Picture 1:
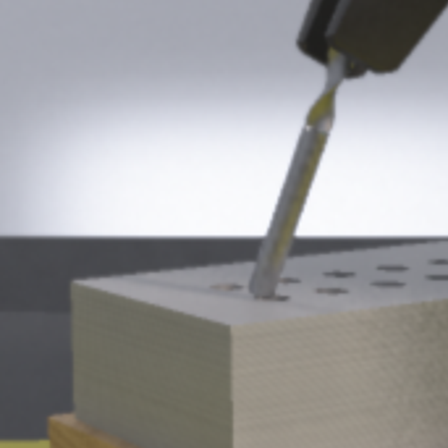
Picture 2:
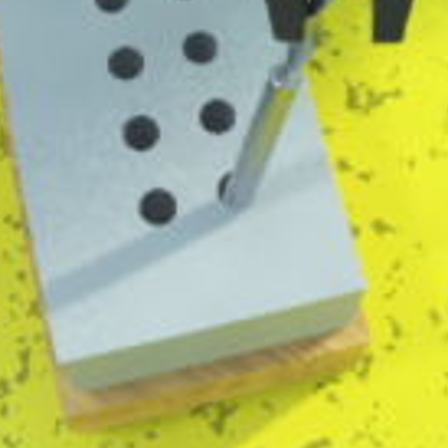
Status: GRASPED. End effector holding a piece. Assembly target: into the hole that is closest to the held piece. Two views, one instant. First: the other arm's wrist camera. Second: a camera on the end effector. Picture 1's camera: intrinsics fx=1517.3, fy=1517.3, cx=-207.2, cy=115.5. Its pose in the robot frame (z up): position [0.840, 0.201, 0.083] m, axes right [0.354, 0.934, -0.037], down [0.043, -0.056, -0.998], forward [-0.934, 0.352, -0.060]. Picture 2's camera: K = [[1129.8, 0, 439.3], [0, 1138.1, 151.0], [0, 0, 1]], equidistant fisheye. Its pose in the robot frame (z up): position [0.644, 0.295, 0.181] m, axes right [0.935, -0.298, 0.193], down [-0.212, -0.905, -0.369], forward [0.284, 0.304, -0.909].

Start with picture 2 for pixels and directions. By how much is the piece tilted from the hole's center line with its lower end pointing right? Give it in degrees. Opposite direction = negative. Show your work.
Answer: Lower end at [236, 201]
30 mm back along its center line: [297, 48]
If it were straight, that would be at [244, 107]
The difference has a component of 49.2 px right
At about 9.24 px/mm, that's 49.2 / 9.24 = 5.3 mm
Its tail end leans asin(5.3 / 30) = 10° that way, so its lower end points left
Answer: -10

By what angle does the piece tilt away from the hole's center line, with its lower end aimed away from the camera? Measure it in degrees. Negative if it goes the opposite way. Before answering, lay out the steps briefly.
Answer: Lower end at [236, 201]
30 mm back along its center line: [297, 48]
If it were straight, that would be at [244, 107]
The difference has a component of 69.5 px away from the camera
At about 8.43 px/mm, that's 69.5 / 8.43 = 8.2 mm
Its tail end leans asin(8.2 / 30) = 16° that way, so its lower end points towards the camera
Answer: -16

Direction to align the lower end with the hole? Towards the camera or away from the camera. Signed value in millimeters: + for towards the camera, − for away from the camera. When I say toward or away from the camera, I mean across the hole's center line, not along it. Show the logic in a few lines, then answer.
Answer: Picture 2: lower end at [236, 201], hole at [236, 189]
Picture 1: lower end at [259, 294], hole at [272, 298]
Let g be the gap along the axis, d the offset away from picture 2's camera, and s the offset to the right in picture 2
s ≈ 0.2 mm
In picture 2 it looks -1.6 mm out along the axis: 0.34 g + 0.94 d = -1.6
In picture 1 it looks 0.5 mm out along the axis: 0.98 g + 0.06 d - 0.17 s = 0.5
Solving: g = 0.7 mm, d = -1.9 mm
Answer: -1.9
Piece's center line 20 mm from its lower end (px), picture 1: [304, 165]
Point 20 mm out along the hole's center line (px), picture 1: [269, 161]
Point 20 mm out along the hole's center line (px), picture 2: [240, 129]
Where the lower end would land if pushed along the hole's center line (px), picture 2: [236, 203]
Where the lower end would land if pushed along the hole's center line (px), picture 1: [259, 298]
